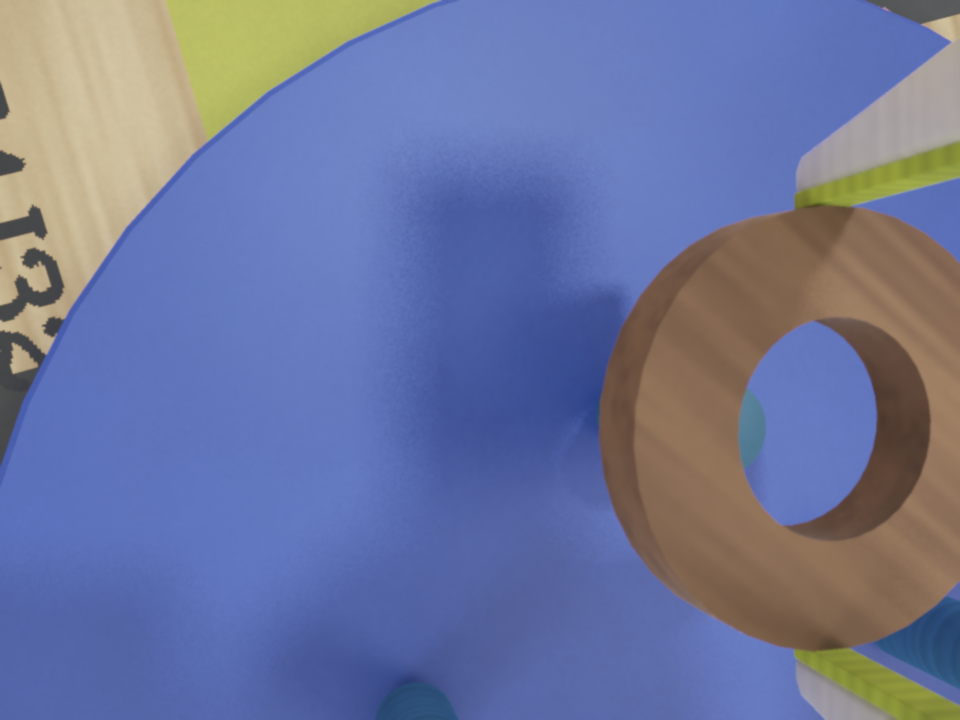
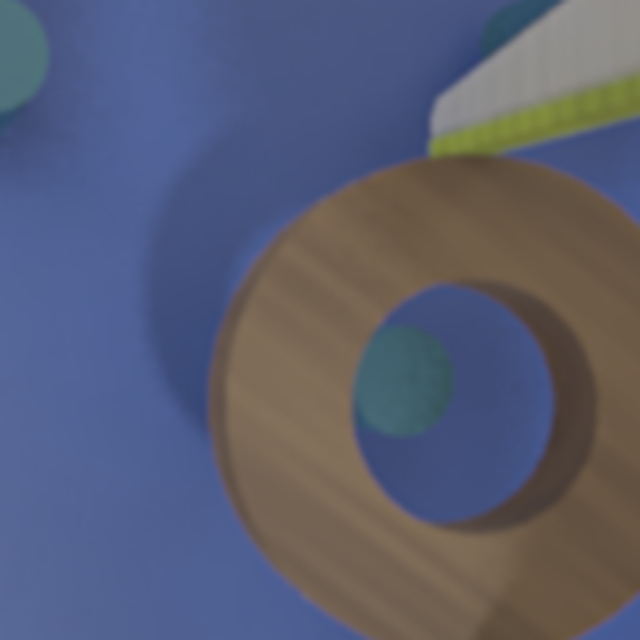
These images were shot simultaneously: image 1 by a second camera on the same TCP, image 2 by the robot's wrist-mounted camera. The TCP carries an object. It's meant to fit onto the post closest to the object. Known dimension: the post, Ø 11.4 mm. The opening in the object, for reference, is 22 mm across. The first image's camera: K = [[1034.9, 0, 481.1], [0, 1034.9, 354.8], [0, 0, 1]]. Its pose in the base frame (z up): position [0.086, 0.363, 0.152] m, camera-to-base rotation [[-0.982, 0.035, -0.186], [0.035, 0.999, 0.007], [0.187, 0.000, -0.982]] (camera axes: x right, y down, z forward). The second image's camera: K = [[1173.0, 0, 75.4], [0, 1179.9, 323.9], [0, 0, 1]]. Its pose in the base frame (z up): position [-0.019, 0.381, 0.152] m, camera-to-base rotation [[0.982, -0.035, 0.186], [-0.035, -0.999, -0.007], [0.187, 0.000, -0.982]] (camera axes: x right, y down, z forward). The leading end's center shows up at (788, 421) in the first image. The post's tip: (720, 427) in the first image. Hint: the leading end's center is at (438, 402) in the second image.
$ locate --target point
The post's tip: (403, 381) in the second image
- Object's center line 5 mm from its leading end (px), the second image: (460, 404)
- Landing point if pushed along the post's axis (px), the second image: (382, 395)
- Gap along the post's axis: 11.9 mm
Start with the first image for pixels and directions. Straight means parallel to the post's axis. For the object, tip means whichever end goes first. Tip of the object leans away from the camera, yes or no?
No
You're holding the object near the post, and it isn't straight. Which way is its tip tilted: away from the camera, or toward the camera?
toward
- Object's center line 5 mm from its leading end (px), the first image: (817, 426)
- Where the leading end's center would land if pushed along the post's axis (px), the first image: (740, 415)
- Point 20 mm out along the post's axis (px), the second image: (509, 391)
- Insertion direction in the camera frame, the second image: [-0.19, 0.00, 0.98]
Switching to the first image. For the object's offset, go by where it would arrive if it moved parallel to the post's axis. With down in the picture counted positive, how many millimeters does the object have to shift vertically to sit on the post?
1.8 mm
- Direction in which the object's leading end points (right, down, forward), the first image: [-0.29, -0.03, 0.96]
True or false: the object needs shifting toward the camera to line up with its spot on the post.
True
